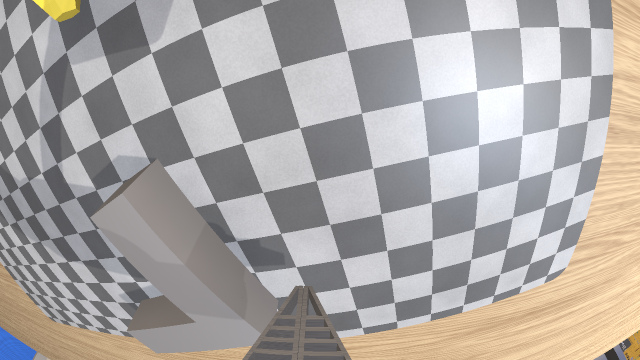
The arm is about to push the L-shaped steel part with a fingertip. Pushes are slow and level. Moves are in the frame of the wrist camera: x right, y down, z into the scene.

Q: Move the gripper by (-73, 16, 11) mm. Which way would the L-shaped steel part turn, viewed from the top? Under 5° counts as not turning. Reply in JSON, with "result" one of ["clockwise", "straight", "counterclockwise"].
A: {"result": "straight"}

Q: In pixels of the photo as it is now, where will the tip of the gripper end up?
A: (170, 301)

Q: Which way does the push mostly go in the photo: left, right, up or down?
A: left

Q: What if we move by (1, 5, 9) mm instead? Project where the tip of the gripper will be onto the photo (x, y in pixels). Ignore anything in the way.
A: (307, 294)

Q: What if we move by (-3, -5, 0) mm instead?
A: (297, 280)
